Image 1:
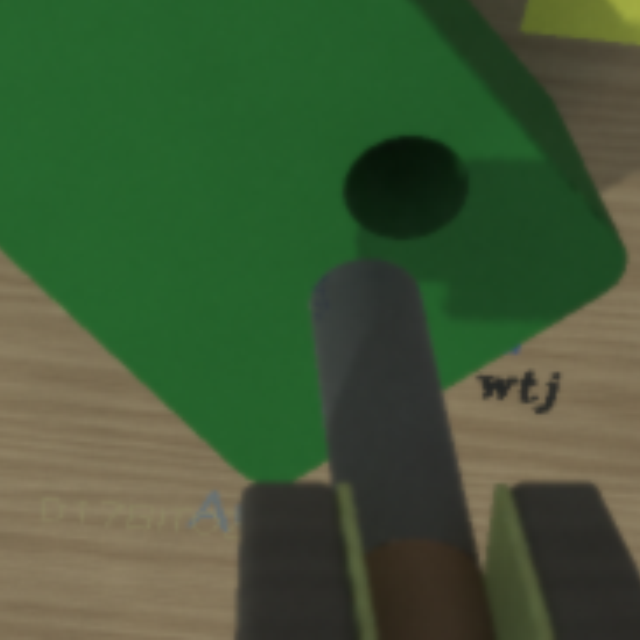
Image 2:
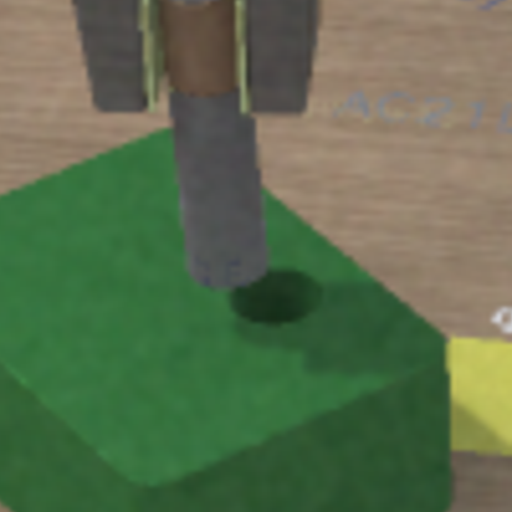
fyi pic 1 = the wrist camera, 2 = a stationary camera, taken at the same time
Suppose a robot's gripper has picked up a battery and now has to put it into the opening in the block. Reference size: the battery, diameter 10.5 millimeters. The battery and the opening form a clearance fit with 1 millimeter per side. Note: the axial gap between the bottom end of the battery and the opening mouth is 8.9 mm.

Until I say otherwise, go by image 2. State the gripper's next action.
Shift the battery 5.8 mm right and 5.3 mm farther from the camera. Then push it straight in.
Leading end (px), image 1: (365, 299)
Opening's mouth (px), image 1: (406, 188)
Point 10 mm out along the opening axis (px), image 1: (425, 255)
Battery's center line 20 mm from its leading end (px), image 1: (394, 473)
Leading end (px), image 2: (228, 266)
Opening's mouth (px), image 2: (275, 295)
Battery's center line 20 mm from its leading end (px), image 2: (214, 139)
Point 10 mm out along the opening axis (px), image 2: (271, 233)
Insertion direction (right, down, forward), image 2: [0.02, 0.76, 0.65]
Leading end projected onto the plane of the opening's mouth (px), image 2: (232, 322)
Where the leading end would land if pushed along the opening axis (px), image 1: (351, 238)
